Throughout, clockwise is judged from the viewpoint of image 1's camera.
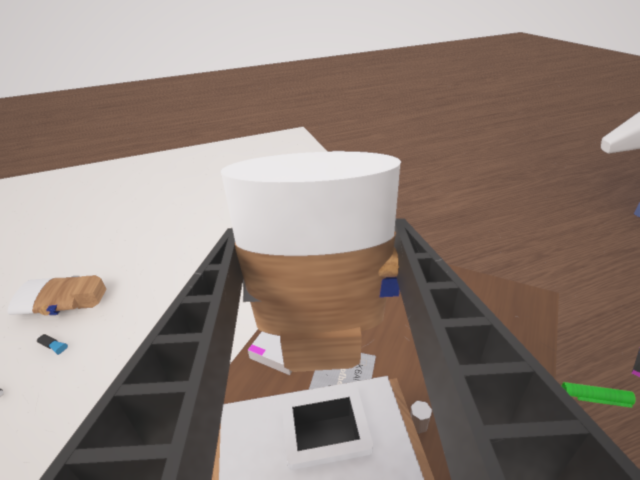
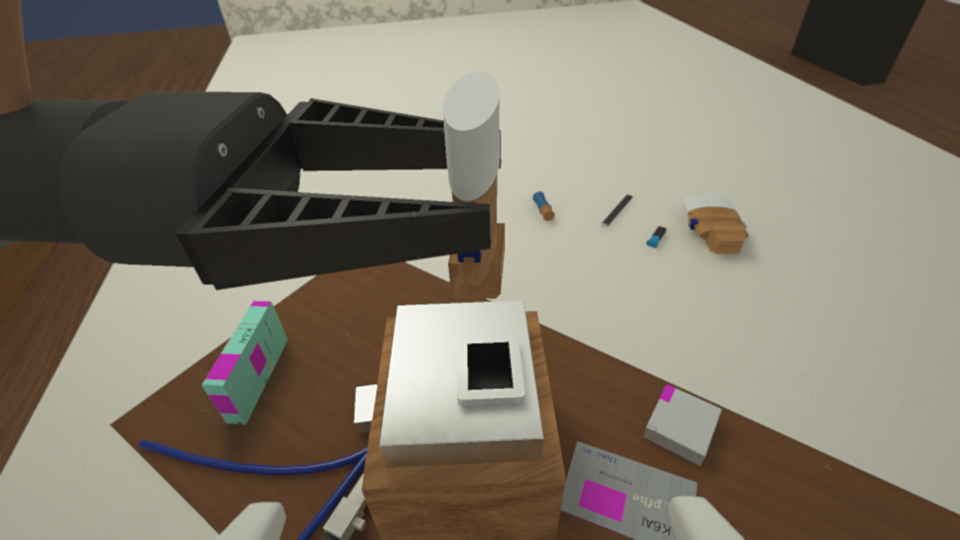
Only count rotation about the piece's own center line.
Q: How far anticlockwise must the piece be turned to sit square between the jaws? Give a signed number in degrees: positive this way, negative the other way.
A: 0
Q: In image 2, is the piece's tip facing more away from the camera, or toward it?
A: away
